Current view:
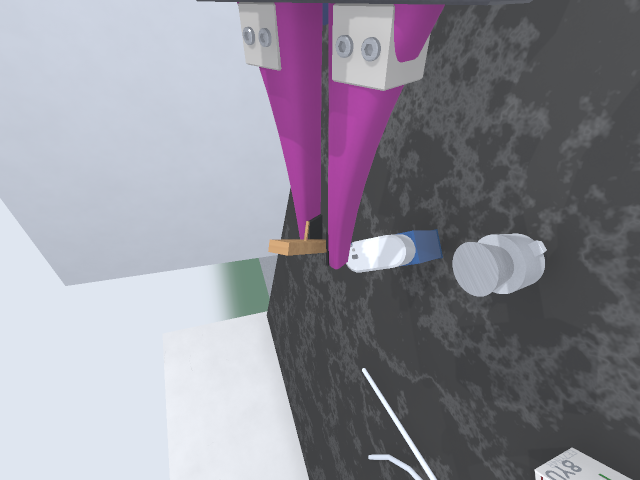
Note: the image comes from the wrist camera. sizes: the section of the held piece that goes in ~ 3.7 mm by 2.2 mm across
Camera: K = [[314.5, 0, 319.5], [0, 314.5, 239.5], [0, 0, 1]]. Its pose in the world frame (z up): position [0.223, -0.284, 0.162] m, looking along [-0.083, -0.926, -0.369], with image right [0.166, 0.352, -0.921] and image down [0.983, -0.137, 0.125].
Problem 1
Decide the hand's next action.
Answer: Swing the held piece's rear end 8 deg away from the camera, pivoting on its tip. Turn it 19 deg counterclockwise, as seen from its rear end. Move the held piece 7.1 mm down in the image and 8.5 mm away from the camera. Then push it straight in.
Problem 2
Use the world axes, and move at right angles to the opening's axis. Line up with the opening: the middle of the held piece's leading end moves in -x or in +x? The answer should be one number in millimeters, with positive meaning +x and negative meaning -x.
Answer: 6.6
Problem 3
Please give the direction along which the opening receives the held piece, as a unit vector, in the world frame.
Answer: [0.00, -0.56, -0.83]
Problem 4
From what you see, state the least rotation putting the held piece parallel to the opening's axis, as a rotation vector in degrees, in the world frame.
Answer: [8, 0, 0]
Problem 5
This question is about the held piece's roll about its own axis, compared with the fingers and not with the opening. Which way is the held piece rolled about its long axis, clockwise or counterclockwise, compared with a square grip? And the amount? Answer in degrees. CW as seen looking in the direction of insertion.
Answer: Hard to tell from this view: probably between 10 deg clockwise and 33 deg counterclockwise. A closer look or another angle would help.
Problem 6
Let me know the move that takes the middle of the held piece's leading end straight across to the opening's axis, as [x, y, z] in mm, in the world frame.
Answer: [6.6, -7.4, 5.0]
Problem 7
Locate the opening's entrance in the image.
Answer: (355, 256)
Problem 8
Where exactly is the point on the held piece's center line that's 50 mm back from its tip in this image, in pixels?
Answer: (301, 246)
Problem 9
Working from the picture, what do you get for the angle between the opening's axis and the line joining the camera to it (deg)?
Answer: 29 deg
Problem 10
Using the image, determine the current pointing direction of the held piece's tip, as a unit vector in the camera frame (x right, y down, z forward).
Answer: [0.45, 0.00, 0.89]
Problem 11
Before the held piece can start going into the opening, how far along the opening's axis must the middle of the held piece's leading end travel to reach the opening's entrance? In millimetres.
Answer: 20.1 mm
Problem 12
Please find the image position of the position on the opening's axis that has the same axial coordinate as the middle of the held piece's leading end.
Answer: (337, 259)
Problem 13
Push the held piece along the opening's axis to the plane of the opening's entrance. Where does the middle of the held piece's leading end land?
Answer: (366, 243)
